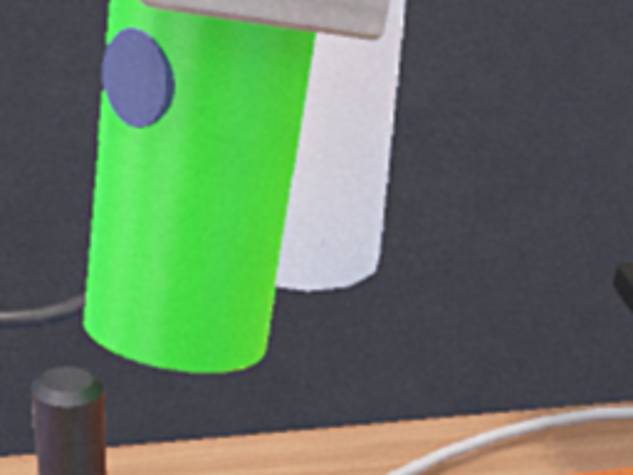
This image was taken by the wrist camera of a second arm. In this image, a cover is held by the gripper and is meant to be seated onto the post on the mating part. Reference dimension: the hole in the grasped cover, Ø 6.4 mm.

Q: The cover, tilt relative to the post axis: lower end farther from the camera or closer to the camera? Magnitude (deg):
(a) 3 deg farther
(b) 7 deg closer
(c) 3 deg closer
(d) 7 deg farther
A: b

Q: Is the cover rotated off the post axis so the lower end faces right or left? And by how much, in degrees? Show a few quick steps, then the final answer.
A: Lower end at (175, 337)
20 mm back along its center line: (205, 95)
If it were straight, that would be at (174, 100)
The difference has a component of 32.0 px right
At about 12.82 px/mm, that's 32.0 / 12.82 = 2.5 mm
Its top leans asin(2.5 / 20) = 7° that way, so its lower end points left
So: left, 7 deg

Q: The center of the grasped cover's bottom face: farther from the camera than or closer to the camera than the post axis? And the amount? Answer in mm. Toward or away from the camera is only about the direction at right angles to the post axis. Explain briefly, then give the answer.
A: Lower end at (175, 337), post at (66, 379)
Gap along the axis ≈ 3.0 mm
Pushed straight on, it lands at (175, 368)
Its miss has a component of 12.2 px farther from the camera
Scale that way ≈ 5.66 px/mm
Offset = 12.2 / 5.66 = 2.2 mm
So: farther, 2.2 mm
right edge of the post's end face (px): (92, 379)
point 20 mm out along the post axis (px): (52, 145)
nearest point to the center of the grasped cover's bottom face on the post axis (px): (64, 347)
